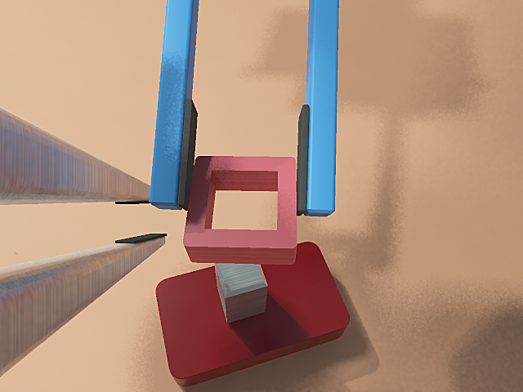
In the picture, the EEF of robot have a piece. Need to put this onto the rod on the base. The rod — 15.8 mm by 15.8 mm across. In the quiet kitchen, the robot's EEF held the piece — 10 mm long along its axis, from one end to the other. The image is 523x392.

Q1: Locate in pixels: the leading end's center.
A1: (244, 217)
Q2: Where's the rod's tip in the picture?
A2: (240, 270)
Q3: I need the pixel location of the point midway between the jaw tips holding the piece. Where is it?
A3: (242, 211)
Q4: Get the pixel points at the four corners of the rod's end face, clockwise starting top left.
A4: (218, 259), (252, 250), (263, 281), (227, 291)
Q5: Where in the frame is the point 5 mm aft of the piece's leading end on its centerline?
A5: (243, 208)
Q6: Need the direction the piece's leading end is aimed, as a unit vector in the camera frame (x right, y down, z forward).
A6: [0.03, 0.54, 0.84]
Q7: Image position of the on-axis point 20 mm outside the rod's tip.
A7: (240, 242)
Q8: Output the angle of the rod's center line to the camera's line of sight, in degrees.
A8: 26
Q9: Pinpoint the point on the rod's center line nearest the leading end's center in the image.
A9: (239, 203)
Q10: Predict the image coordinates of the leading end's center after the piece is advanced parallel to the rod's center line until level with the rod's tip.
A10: (244, 283)
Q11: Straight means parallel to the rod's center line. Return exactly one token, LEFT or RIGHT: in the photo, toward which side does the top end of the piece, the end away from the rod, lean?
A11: LEFT
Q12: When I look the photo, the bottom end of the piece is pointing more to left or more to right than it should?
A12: right
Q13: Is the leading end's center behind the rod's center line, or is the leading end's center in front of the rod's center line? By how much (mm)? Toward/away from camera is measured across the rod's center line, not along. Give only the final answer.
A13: 4.9 mm in front
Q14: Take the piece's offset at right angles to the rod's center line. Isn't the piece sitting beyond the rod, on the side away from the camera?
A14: No
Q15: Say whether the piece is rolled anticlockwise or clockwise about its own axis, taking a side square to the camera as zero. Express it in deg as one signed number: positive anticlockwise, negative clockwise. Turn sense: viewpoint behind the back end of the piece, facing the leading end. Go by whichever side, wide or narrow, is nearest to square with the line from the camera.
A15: -9
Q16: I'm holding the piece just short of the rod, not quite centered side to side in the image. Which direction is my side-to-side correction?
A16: Leftward.
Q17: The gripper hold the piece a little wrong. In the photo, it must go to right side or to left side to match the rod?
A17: Left side
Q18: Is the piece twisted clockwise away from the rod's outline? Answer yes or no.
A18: Yes
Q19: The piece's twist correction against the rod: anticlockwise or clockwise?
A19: The twist correction is anticlockwise.
